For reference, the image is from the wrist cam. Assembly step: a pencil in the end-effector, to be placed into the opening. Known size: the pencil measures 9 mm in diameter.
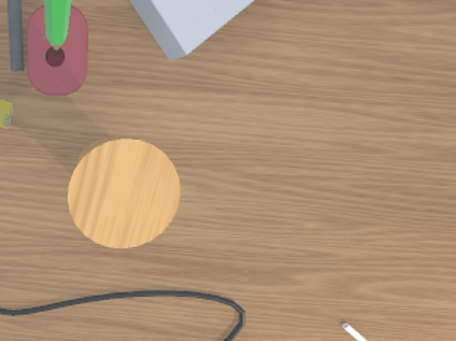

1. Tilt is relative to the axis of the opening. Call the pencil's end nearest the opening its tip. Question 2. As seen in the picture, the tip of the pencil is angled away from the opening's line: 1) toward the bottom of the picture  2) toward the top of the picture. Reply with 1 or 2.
1
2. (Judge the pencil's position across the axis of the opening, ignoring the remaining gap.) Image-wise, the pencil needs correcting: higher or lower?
Lower
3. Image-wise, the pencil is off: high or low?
High
